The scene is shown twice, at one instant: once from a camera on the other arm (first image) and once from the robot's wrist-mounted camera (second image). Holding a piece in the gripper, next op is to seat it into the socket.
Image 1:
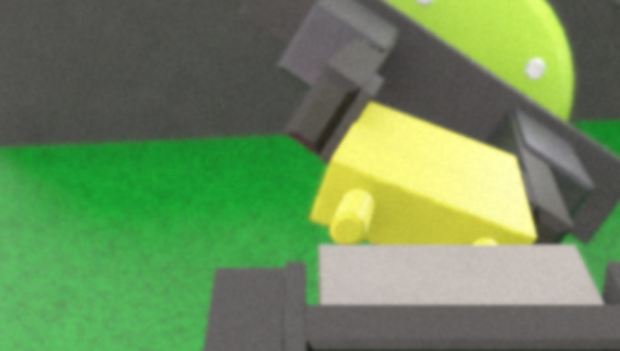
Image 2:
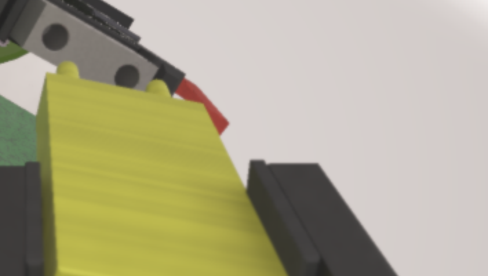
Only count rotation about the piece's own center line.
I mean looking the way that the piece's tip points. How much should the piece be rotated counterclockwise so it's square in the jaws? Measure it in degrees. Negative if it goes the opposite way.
+13
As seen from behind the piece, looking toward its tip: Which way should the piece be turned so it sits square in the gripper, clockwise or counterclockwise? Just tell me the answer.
counterclockwise
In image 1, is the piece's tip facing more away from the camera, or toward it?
toward
